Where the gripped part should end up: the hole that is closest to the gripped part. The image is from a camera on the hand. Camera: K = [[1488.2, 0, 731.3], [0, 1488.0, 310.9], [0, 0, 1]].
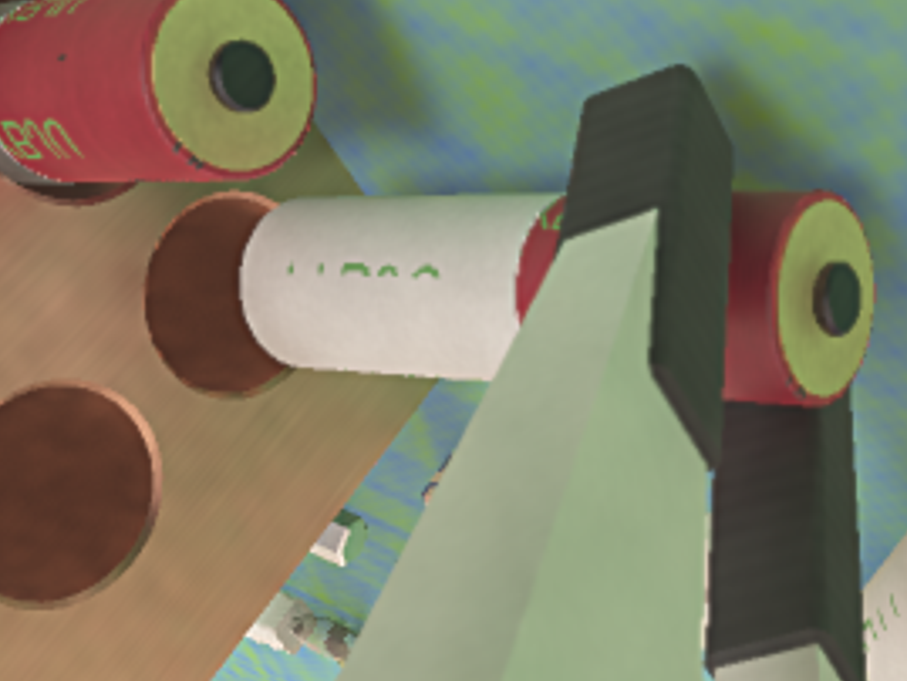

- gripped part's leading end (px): (306, 282)
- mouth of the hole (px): (238, 295)
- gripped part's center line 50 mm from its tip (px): (828, 298)
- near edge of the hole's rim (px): (149, 291)
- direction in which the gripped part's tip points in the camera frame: [-0.84, -0.03, 0.54]
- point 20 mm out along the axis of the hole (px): (395, 305)
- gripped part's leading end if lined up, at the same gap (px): (292, 299)
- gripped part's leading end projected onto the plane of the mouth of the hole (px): (252, 279)
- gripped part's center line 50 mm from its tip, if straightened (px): (806, 307)
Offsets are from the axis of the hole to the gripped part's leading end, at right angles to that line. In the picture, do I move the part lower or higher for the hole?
Move it lower in the picture.
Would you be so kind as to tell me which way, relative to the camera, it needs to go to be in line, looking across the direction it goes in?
Toward the camera
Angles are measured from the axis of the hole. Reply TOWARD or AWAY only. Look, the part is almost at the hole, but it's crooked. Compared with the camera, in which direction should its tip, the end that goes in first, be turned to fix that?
AWAY
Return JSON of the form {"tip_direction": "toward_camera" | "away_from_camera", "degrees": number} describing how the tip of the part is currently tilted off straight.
{"tip_direction": "toward_camera", "degrees": 3}
